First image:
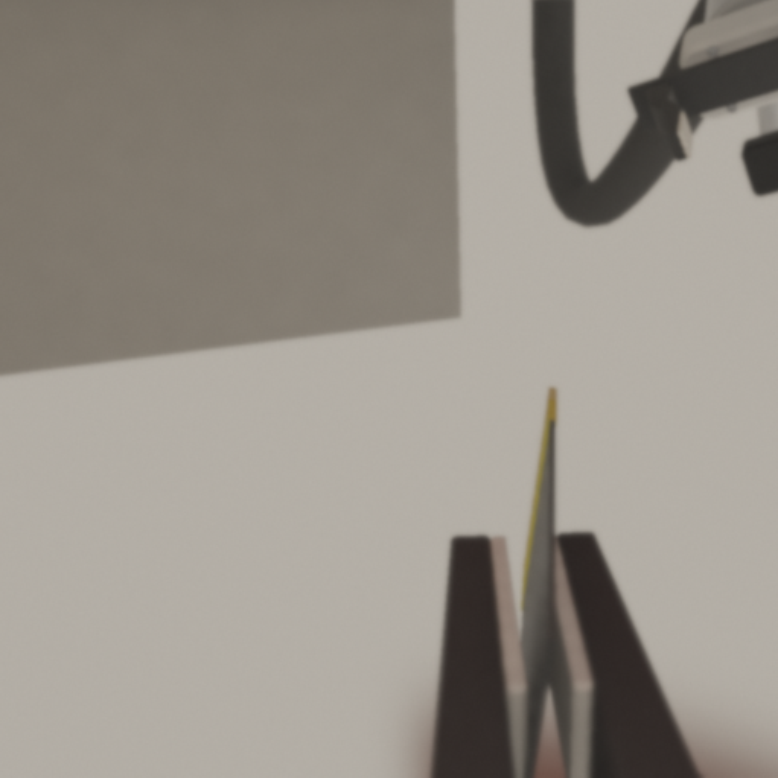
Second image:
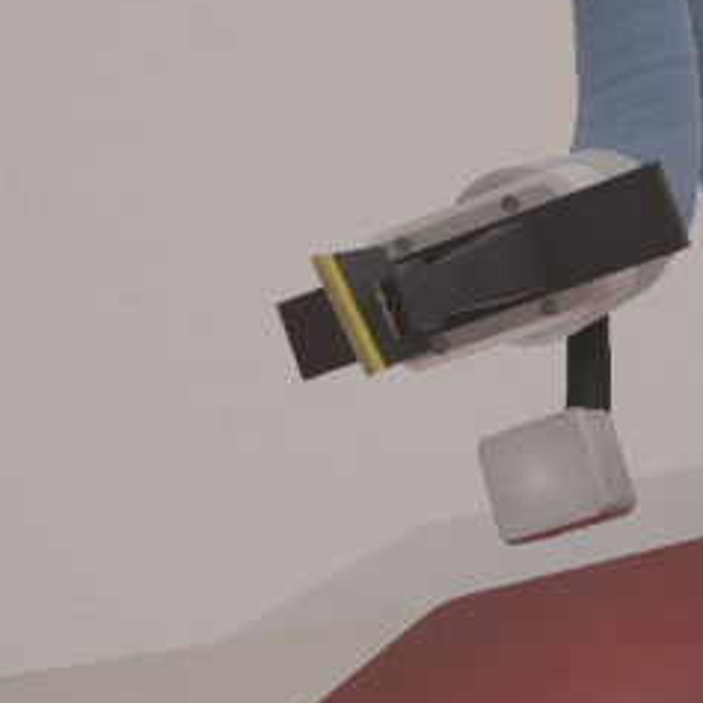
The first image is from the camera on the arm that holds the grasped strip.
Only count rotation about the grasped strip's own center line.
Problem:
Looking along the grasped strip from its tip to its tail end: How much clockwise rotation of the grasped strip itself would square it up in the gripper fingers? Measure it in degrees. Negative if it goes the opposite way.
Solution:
7

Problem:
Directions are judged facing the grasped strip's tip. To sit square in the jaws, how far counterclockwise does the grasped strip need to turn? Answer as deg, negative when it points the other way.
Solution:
-7

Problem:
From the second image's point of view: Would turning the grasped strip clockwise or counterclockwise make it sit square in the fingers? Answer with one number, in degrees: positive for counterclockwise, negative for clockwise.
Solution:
-7

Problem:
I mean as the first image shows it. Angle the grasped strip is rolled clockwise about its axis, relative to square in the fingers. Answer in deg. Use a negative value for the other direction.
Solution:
7
